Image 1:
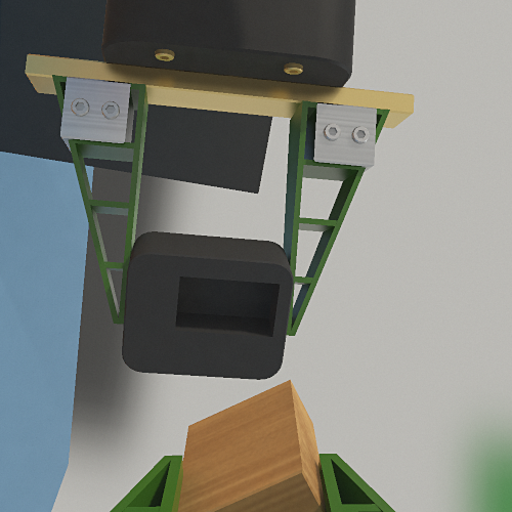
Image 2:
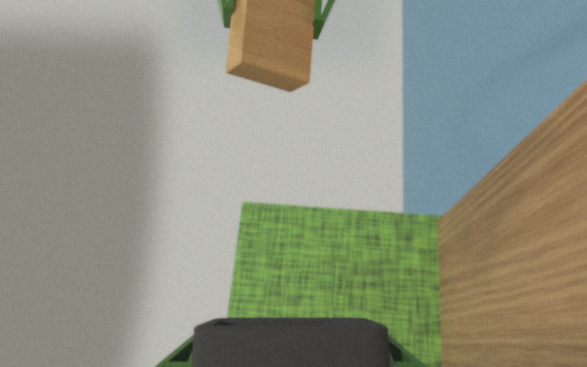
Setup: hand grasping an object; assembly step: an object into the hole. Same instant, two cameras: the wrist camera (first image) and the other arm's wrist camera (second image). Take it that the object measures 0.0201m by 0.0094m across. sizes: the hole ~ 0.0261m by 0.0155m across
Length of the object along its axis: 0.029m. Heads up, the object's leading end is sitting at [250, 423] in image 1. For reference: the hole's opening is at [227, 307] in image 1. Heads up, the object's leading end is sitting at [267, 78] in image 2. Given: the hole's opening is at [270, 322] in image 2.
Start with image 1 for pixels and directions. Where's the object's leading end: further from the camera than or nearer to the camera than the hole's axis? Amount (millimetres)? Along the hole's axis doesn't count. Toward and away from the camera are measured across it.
6.4 mm nearer
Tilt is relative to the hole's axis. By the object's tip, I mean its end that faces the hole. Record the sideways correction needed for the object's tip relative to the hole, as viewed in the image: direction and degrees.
Left, 3°
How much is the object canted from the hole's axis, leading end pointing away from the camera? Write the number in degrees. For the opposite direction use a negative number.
6
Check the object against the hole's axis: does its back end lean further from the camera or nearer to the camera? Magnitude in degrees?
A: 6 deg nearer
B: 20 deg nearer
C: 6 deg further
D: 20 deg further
A
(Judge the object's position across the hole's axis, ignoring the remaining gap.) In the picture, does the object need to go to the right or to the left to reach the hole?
It needs to go to the left.
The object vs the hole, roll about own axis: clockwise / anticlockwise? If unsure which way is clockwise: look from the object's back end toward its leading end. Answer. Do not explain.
anticlockwise
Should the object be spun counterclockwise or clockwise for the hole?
Clockwise
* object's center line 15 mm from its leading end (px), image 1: [251, 471]
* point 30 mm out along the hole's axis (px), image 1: [232, 366]
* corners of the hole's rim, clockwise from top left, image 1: [179, 276], [279, 284], [272, 337], [175, 330]
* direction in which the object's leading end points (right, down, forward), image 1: [-0.01, -0.20, 0.98]
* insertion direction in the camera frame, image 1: [-0.07, -0.30, 0.95]
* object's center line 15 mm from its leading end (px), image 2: [272, 25]
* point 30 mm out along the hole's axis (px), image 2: [271, 201]
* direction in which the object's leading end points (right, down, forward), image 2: [-0.08, 0.99, -0.14]
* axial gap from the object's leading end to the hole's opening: 61.4 mm
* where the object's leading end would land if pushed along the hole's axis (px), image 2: [264, 325]
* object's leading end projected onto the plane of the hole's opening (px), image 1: [234, 284]
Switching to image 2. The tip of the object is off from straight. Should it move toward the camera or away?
toward
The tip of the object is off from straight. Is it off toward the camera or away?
away
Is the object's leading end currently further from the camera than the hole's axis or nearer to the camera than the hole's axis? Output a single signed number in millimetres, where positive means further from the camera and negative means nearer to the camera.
-6.7
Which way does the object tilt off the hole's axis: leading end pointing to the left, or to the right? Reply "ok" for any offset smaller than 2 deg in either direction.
left
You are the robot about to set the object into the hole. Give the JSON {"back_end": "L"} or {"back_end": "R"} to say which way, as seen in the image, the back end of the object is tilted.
{"back_end": "R"}
